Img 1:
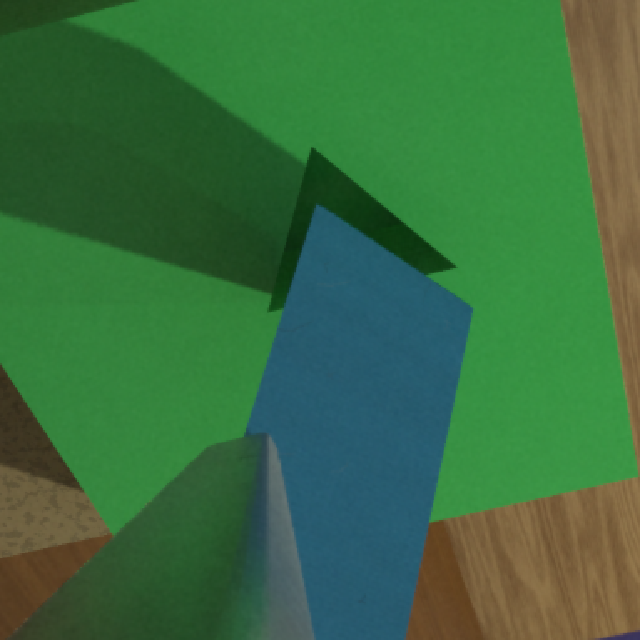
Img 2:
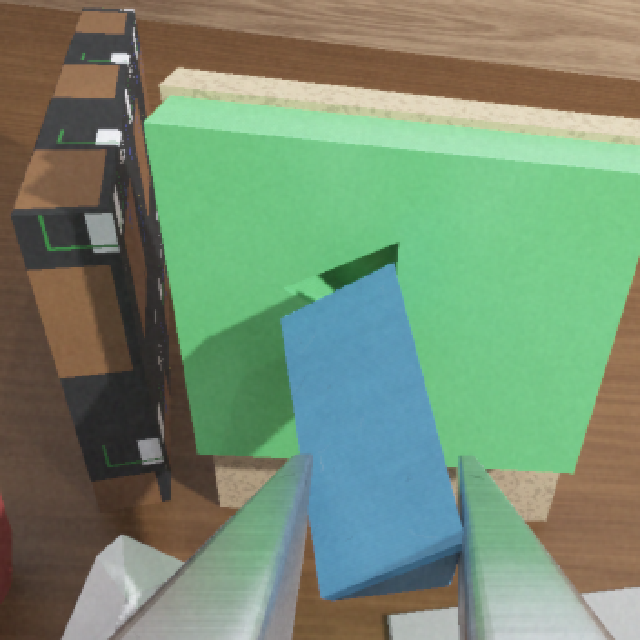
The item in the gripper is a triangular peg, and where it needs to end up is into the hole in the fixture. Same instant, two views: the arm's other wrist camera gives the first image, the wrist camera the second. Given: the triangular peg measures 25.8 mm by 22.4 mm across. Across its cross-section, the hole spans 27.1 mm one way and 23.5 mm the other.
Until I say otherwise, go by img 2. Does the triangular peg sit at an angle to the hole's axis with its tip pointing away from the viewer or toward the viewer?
toward
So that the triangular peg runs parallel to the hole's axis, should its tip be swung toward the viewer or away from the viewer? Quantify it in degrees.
18° away
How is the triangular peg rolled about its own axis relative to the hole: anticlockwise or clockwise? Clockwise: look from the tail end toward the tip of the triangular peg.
anticlockwise
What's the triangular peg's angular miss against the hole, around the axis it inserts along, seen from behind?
4 degrees counterclockwise
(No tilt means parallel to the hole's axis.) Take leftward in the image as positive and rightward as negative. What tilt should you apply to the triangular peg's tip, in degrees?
-18°
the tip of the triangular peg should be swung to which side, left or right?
right
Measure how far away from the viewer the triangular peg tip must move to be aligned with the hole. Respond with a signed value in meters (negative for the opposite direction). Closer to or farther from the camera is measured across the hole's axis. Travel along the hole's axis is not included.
0.0021
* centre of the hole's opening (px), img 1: [346, 245]
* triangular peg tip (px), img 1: [363, 271]
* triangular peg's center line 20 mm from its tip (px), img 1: [325, 409]
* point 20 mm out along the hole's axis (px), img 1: [349, 341]
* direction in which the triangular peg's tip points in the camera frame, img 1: [0.19, -0.84, 0.52]
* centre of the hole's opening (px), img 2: [358, 294]
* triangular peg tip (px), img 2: [355, 304]
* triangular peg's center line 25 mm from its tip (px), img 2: [378, 413]
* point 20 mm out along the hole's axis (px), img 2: [348, 352]
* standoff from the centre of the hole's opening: 0.0067 m
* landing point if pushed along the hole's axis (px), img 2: [358, 286]
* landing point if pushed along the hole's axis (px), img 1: [361, 241]
